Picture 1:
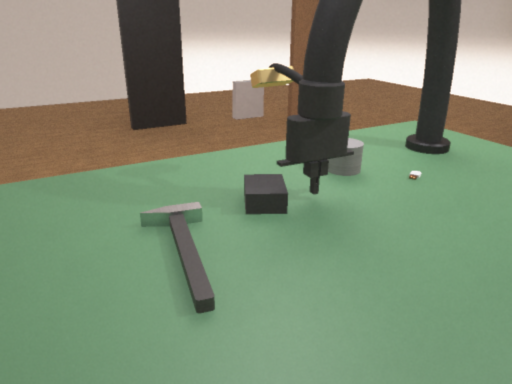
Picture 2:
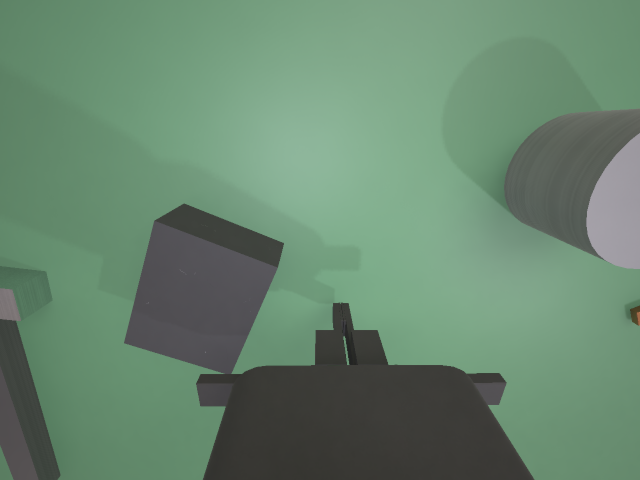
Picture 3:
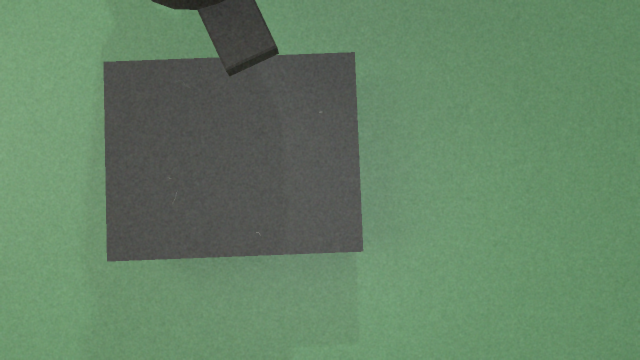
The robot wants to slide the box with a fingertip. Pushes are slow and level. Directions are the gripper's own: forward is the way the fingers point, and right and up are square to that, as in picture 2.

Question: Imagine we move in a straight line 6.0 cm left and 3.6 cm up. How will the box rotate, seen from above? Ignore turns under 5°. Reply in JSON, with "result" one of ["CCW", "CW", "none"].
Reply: {"result": "CCW"}

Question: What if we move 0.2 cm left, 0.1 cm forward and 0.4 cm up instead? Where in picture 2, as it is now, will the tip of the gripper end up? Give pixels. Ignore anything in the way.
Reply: (336, 303)
